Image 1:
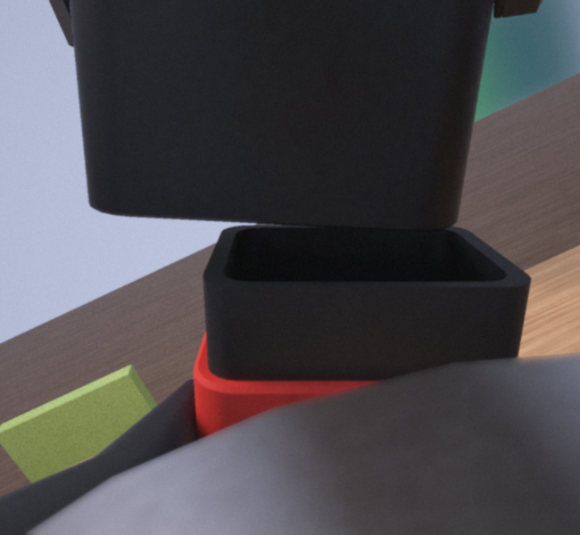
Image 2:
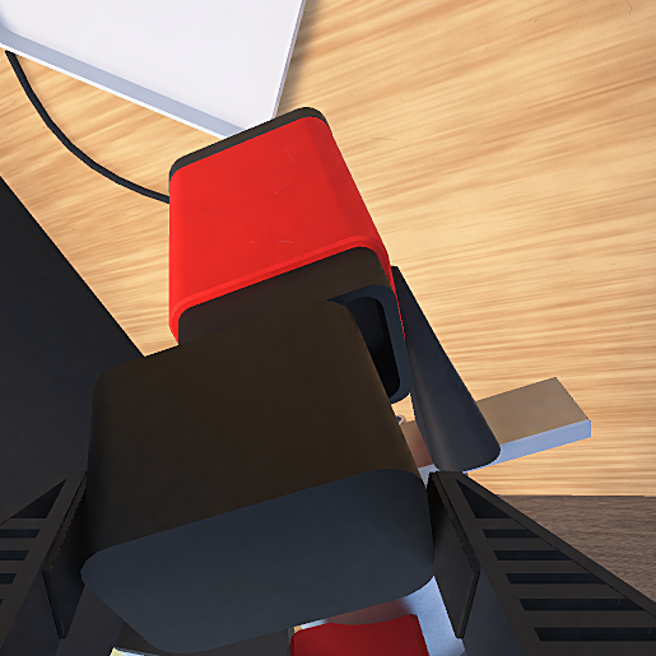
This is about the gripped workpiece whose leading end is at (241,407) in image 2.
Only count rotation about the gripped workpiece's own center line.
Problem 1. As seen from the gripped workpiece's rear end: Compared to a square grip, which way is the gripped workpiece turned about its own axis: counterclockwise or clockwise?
Counterclockwise

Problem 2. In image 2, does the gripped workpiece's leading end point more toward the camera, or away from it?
Away

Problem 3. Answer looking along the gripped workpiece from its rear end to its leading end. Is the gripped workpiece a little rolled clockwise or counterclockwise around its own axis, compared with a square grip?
Counterclockwise
